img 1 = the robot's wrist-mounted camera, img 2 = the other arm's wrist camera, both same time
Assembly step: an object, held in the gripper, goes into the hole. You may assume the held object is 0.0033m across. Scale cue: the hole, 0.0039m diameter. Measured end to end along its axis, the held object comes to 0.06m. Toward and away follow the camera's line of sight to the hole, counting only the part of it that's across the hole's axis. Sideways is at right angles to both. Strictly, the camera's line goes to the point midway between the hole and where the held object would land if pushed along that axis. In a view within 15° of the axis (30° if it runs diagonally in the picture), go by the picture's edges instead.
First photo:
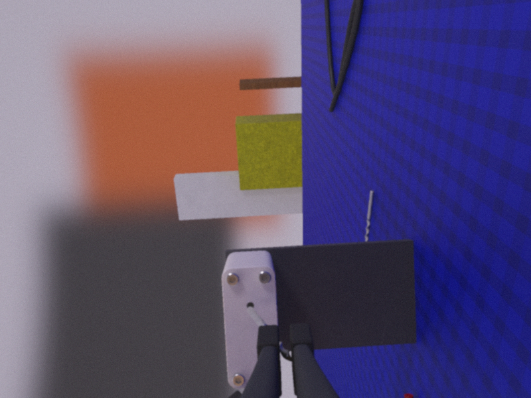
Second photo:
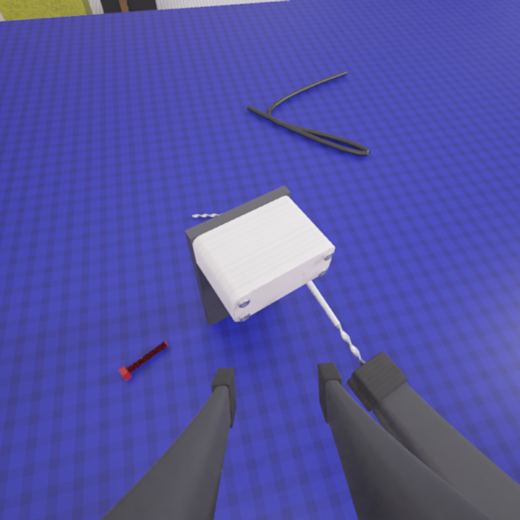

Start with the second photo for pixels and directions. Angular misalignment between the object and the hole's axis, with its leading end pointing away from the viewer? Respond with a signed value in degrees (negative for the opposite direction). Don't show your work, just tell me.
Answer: -13
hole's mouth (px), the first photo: x=250, y=305
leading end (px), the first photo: x=250, y=309
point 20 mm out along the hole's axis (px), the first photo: x=250, y=319
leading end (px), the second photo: x=308, y=281
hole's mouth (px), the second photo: x=303, y=274
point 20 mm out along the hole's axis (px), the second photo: x=326, y=303
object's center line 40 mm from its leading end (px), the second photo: x=352, y=347
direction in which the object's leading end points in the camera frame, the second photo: [-0.52, -0.82, 0.23]
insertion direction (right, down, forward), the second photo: [-0.54, -0.71, 0.45]
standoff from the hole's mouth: 5.2 mm
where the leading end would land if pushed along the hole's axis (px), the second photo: x=302, y=274
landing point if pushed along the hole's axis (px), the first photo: x=250, y=306
